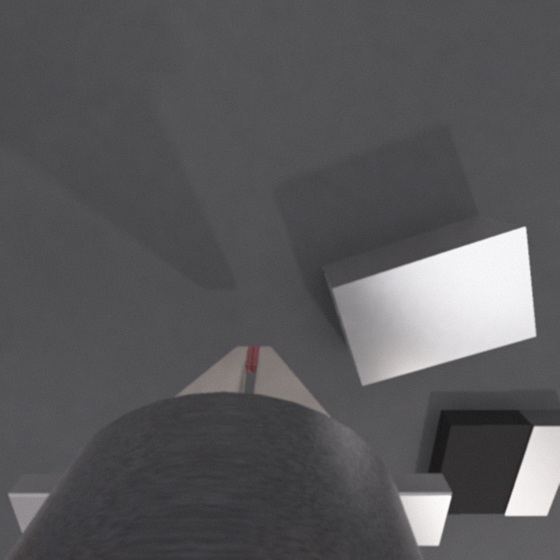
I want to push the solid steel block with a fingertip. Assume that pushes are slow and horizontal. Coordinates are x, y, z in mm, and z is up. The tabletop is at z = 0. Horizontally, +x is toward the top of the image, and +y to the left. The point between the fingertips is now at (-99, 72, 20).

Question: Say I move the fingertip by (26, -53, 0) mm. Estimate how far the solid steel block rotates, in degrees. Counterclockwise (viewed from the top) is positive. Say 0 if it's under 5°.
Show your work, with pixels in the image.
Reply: The push goes from (254, 349) to (373, 297).
In the image, it goes mostly right.
The center of mass is at (421, 298). Projected to the push's height, it's at (426, 303).
The push's line passes above the center of mass.
Pushing right, above the center of mass, turns it clockwise.
Answer: -11
